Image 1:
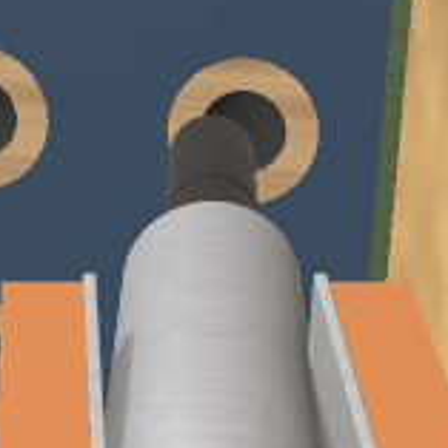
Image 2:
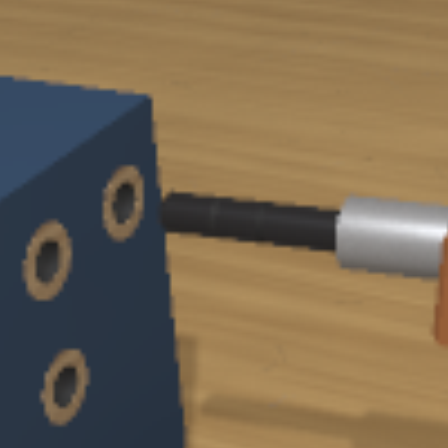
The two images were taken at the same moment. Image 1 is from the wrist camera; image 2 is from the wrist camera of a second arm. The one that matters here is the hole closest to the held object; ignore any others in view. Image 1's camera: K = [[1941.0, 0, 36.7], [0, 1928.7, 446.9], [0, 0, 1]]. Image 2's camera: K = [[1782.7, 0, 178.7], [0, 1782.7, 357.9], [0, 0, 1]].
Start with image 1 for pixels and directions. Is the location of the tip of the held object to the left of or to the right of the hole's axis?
left
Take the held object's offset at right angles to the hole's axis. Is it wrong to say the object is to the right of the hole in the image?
Yes
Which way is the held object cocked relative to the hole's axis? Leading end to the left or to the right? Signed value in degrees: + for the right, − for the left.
-4.7
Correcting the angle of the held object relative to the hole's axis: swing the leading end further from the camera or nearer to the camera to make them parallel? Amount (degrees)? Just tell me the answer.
nearer, 1.3°
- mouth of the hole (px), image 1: (242, 132)
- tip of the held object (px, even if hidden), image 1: (211, 152)
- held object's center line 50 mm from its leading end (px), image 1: (210, 416)
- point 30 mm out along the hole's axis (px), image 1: (209, 253)
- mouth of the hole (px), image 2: (124, 203)
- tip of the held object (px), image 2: (164, 211)
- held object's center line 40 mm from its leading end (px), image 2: (413, 240)
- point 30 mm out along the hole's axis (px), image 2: (295, 231)
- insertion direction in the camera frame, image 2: [-0.86, -0.18, 0.47]
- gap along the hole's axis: 8.5 mm
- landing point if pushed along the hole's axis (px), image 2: (117, 203)
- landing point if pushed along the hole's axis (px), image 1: (220, 123)
